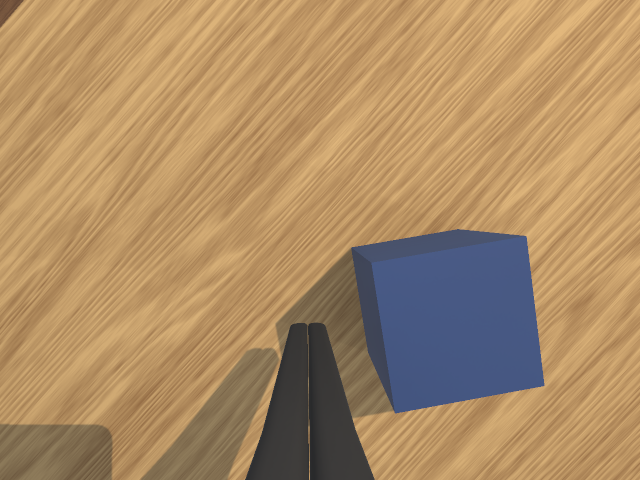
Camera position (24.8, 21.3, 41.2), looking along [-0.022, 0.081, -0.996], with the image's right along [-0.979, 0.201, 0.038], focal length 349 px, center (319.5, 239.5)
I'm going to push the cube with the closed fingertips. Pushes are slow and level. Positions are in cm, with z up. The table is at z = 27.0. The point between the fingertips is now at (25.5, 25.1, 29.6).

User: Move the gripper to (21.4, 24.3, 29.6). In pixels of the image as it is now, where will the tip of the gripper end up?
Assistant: (420, 281)

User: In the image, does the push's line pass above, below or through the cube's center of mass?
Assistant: Above it

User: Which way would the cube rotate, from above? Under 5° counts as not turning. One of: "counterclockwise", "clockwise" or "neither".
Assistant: clockwise

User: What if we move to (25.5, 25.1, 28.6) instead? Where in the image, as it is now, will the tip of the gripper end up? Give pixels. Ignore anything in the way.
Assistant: (307, 321)
